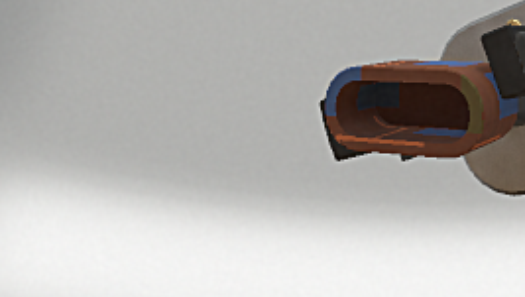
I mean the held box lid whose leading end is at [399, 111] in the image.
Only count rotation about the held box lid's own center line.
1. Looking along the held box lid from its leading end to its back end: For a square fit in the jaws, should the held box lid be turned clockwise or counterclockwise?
Counterclockwise

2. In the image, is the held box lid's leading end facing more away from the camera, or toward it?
Toward

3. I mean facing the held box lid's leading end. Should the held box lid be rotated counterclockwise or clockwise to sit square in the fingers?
Counterclockwise
